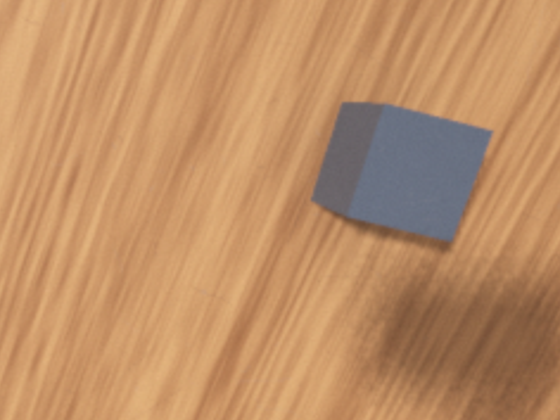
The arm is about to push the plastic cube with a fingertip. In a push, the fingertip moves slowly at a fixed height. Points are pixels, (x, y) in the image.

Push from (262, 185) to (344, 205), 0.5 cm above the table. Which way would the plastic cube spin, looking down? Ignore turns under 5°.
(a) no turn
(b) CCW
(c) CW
b
